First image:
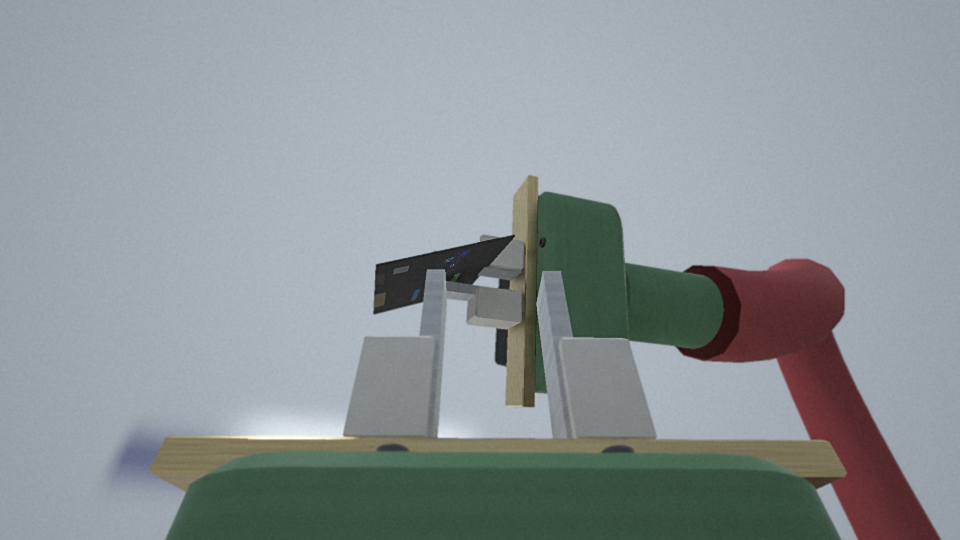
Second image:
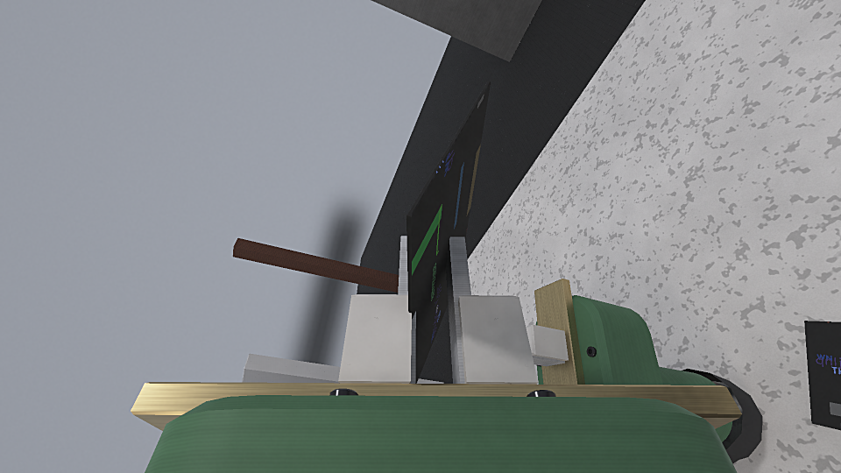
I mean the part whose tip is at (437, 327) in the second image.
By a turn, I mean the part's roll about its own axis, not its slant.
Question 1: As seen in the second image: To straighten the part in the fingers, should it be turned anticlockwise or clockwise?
Anticlockwise

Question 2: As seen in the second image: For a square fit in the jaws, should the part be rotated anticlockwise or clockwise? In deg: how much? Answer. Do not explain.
22 deg anticlockwise

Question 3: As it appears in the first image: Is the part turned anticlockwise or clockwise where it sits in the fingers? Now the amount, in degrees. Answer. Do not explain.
22 deg anticlockwise

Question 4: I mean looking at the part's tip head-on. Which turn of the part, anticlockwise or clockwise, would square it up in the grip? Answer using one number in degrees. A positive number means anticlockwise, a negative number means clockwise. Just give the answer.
-22
